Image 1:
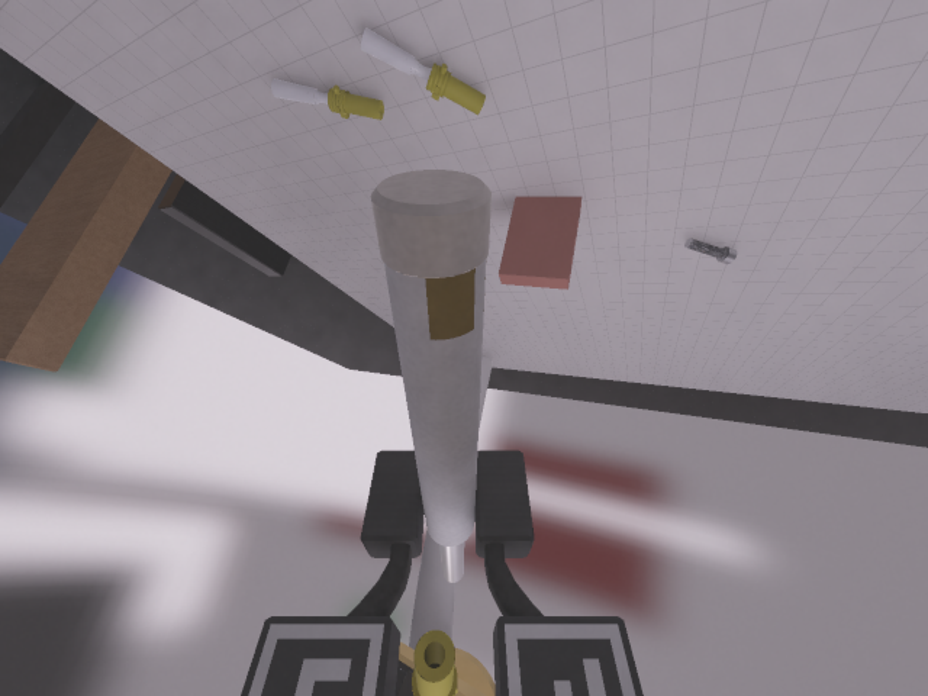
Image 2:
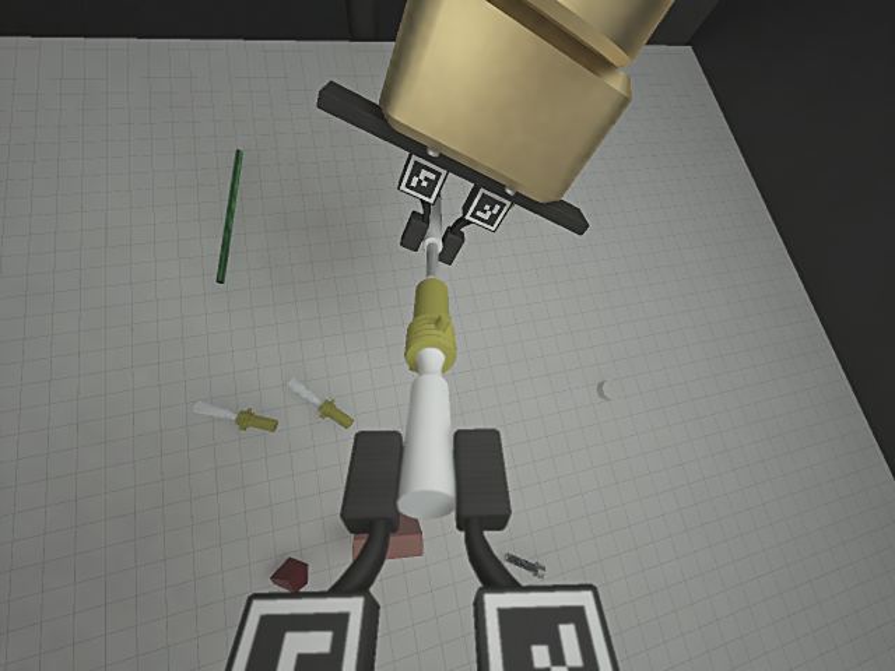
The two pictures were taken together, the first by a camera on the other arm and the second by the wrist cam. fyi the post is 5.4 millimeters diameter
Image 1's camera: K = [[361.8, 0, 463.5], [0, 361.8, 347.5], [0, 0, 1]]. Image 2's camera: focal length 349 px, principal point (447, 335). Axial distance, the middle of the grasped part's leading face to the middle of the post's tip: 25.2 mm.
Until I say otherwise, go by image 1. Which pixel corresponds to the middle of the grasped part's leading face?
(434, 654)
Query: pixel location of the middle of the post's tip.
(453, 570)
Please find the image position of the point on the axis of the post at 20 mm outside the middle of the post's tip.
(454, 594)
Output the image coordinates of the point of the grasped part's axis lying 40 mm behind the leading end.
(434, 692)
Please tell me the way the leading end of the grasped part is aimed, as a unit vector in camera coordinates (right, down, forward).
[0.05, -0.81, -0.58]
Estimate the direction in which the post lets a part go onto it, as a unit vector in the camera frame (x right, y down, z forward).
[0.00, -0.75, -0.66]
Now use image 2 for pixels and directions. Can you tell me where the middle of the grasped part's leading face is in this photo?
(431, 292)
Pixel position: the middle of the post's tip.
(432, 280)
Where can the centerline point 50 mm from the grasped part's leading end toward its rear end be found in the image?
(429, 407)
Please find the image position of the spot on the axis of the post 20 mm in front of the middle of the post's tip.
(431, 312)
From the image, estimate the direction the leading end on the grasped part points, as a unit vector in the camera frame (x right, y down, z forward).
[-0.02, -0.61, 0.79]
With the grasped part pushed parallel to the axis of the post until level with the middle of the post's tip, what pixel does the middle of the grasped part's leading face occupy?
(432, 252)
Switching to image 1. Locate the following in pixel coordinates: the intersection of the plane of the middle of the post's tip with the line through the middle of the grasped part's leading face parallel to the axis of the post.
(428, 632)
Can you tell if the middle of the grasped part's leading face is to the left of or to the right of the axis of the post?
left
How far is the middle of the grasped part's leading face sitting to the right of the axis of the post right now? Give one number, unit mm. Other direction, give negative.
-5
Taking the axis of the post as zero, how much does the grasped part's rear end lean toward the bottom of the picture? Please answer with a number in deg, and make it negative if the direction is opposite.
5.6
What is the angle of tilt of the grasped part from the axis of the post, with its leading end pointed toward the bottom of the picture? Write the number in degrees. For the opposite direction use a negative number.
-5.6
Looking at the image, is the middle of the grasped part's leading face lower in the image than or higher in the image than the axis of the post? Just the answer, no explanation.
lower
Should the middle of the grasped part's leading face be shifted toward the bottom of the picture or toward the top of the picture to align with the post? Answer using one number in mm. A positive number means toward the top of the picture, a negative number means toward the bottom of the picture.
12
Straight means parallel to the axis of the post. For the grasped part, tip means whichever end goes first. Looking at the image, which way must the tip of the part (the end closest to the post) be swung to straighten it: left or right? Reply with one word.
left
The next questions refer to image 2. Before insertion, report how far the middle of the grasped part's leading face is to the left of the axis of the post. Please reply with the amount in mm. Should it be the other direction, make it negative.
0
